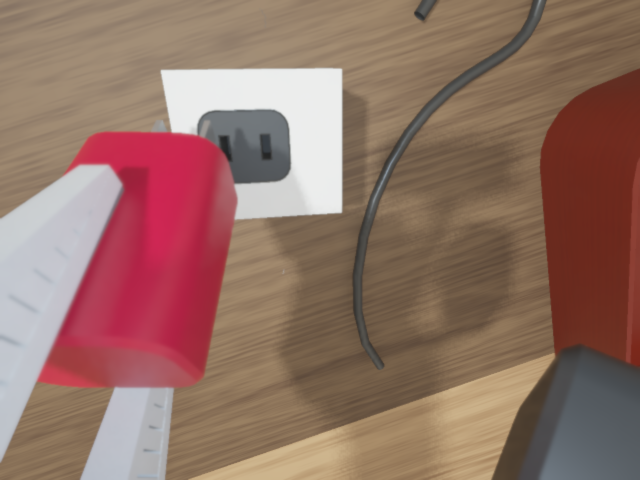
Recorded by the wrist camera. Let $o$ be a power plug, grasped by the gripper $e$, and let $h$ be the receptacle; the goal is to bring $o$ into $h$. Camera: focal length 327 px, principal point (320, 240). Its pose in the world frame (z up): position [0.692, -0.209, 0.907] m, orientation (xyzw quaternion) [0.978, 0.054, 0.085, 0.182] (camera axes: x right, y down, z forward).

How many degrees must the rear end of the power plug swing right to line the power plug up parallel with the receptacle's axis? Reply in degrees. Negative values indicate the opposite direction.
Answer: 7
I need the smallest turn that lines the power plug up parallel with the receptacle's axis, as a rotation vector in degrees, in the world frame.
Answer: [-33, 3, 0]
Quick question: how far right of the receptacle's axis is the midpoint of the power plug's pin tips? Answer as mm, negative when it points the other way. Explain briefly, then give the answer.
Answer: Leading end at (187, 129), receptacle at (245, 147)
Gap along the axis ≈ 11.3 mm
Pushed straight in, it lands at (195, 127)
Its miss has a component of 47.8 px left
Scale that way ≈ 3.29 px/mm
Offset = 47.8 / 3.29 = 14.5 mm
Answer: -14.5
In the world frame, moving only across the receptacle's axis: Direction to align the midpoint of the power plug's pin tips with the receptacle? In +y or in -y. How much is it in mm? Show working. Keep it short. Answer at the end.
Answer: Move right ≈ 14.5 mm, along [0.99, 0.14, 0.00]
Move down in the image ≈ 6.3 mm, along [0.14, -0.99, 0.00]
y: 14.5 × 0.14 + 6.3 × -0.99 = -4.2 mm
Answer: -y, 4.2 mm
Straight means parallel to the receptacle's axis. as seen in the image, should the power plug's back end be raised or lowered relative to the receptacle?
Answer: it should be raised.
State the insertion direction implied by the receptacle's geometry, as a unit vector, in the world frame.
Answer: [0.00, 0.00, -1.00]
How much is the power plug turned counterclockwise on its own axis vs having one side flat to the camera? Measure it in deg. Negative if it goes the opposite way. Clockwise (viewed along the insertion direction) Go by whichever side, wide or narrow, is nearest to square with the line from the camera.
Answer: 33
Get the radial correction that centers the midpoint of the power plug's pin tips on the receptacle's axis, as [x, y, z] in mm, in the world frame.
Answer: [15.2, -4.3, 0.0]
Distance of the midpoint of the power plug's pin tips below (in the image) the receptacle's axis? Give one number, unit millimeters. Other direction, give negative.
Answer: -6.3
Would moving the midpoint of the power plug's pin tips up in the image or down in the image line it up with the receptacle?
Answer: Down
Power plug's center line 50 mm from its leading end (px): (123, 295)
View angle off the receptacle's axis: 7 deg
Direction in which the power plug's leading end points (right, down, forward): [0.00, -0.81, 0.58]
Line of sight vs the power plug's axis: 41 deg
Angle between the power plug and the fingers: 0 deg
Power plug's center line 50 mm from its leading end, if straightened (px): (103, 149)
